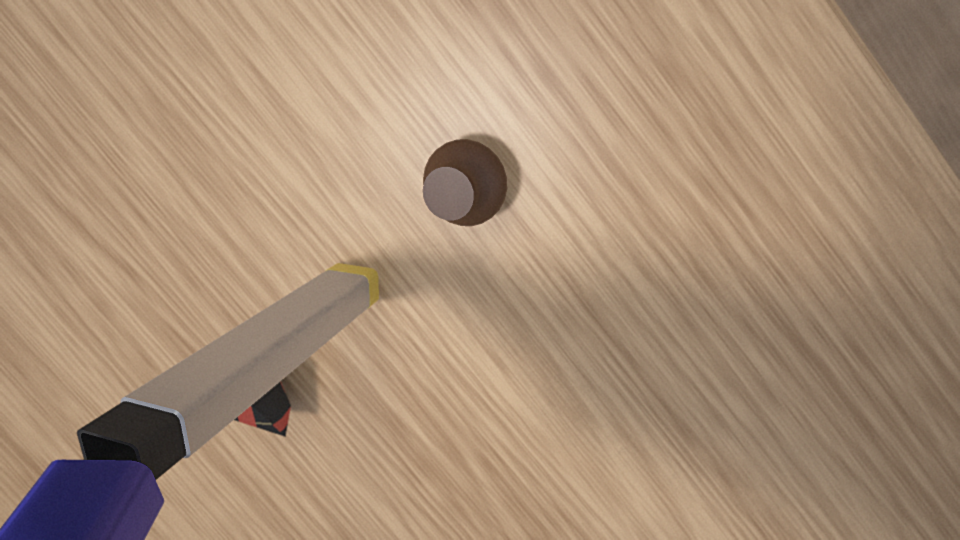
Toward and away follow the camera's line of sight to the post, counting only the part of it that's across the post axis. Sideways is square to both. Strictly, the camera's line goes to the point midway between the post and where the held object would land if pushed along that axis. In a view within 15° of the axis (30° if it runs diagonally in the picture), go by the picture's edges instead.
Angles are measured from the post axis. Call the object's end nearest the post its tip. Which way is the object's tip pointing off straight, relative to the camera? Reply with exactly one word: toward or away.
away

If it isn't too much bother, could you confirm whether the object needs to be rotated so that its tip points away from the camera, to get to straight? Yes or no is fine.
No

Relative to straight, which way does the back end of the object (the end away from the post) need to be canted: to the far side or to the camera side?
Far side

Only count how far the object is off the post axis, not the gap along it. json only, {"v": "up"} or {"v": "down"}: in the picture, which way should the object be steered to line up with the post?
{"v": "up"}

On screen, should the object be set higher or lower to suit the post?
higher

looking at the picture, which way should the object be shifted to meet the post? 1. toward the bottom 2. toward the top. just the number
2

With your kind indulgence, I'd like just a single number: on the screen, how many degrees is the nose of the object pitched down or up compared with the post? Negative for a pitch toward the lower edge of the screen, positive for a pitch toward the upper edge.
+20°

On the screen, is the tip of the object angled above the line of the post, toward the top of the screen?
Yes

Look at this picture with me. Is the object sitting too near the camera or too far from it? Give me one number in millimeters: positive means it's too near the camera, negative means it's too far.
+1.6 mm

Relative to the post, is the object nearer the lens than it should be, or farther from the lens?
Nearer

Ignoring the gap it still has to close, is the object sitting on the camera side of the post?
Yes
